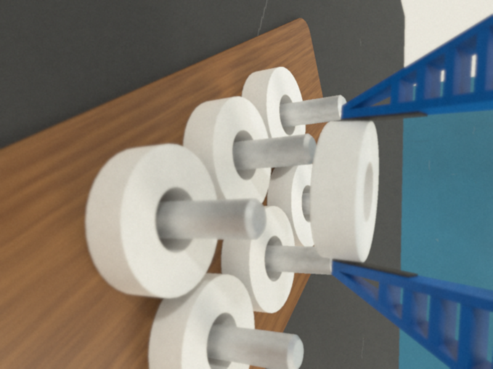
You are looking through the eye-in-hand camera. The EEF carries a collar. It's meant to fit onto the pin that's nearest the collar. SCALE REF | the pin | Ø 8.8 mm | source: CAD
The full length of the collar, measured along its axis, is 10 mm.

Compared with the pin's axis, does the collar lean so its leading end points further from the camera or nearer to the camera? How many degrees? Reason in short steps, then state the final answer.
If it were straight, the collar would be seen about 72° from end-on
It's seen about 76° from end-on
Its tail end leans 76 - 72 = 4° further from the camera, so its leading end points nearer to the camera
Answer: nearer, 4°
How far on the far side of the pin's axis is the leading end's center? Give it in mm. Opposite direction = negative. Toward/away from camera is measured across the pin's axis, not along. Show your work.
Leading end at [328, 189], pin at [312, 148]
Gap along the axis ≈ 5.5 mm
Pushed straight on, it lands at [309, 190]
Its miss has a component of 6.5 px nearer to the camera
Scale that way ≈ 1.27 px/mm
Offset = 6.5 / 1.27 = 5.1 mm
Answer: -5.1
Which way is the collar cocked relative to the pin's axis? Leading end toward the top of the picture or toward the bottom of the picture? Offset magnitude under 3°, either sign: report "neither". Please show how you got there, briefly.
Leading end at [328, 189]
10 mm back along its center line: [367, 191]
If it were straight, that would be at [366, 187]
The difference has a component of 4.3 px toward the bottom of the picture
At about 3.9 px/mm, that's 4.3 / 3.9 = 1.1 mm
Its tail end leans asin(1.1 / 10) = 6° that way, so its leading end points toward the top of the picture
Answer: up
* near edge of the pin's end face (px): [308, 148]
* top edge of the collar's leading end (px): [331, 121]
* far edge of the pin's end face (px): [316, 149]
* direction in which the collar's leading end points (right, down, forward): [-0.91, -0.06, 0.41]
